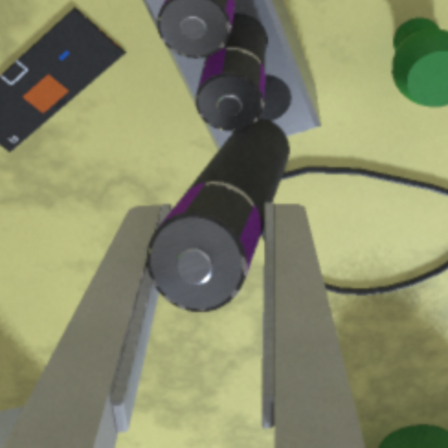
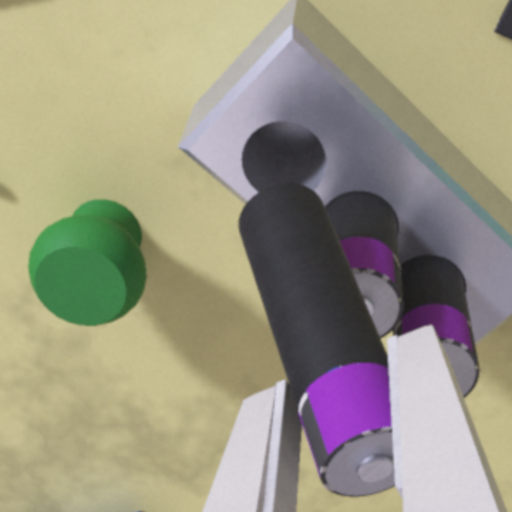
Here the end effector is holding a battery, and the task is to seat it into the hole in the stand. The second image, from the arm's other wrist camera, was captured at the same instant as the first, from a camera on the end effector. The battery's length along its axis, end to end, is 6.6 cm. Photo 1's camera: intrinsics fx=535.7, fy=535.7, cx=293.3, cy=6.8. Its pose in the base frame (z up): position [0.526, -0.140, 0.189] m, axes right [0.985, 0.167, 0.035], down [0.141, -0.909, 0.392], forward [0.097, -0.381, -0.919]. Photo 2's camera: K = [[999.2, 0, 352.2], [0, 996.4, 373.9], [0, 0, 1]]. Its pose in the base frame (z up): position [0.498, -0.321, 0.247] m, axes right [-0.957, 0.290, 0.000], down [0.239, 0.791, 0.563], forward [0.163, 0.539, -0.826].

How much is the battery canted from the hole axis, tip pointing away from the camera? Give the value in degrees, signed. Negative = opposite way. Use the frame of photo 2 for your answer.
-11.8
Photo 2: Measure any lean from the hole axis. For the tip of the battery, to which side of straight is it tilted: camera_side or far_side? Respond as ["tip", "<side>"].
["tip", "camera_side"]
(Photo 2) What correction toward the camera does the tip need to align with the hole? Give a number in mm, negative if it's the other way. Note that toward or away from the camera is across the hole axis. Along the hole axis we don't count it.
0.4
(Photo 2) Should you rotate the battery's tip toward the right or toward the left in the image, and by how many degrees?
Toward the right, 18.4°
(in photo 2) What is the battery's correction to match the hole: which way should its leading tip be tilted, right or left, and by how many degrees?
Right, 18.4 degrees
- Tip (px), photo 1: [259, 148]
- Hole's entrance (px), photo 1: [263, 98]
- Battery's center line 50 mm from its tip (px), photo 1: [217, 224]
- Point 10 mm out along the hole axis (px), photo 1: [263, 115]
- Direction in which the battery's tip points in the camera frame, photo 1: [0.11, -0.05, 0.99]
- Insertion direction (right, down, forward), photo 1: [-0.03, -0.39, 0.92]
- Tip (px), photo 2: [281, 218]
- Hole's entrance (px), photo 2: [283, 162]
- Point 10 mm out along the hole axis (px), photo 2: [281, 179]
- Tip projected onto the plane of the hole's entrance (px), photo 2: [288, 164]
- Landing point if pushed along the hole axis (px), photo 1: [261, 95]
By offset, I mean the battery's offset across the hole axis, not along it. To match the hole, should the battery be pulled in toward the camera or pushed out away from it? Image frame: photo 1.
Pushed out
